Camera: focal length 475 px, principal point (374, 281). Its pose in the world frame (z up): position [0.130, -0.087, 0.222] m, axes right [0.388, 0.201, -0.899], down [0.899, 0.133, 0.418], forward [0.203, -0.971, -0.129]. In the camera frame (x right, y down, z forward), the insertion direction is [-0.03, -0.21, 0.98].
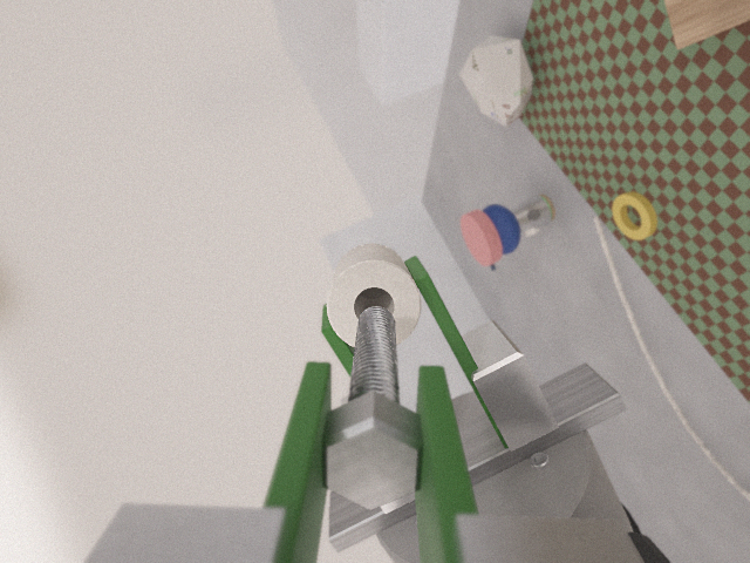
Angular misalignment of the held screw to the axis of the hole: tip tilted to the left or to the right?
right
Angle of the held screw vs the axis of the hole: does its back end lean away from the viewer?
yes
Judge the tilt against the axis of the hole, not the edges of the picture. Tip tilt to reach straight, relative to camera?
7.7° away from the camera.
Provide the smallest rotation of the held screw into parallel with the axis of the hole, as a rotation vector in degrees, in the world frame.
[-6, -1, 6]
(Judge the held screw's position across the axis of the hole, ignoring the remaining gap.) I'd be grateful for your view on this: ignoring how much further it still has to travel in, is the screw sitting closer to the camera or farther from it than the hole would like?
farther
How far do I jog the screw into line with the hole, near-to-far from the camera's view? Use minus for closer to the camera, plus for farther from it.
-1.3 mm
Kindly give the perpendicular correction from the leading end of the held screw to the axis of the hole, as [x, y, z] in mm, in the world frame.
[-1.3, 0.1, -0.3]
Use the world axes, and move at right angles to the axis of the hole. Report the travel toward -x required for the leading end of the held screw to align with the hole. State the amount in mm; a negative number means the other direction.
1.3
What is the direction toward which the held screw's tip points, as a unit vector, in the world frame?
[-0.11, -0.95, -0.28]
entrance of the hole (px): (374, 307)
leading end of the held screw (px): (376, 323)
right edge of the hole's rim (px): (394, 304)
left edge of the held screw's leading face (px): (358, 324)
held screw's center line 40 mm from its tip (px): (372, 455)
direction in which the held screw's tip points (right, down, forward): [0.02, -0.34, 0.94]
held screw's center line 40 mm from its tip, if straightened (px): (387, 417)
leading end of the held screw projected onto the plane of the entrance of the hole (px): (375, 312)
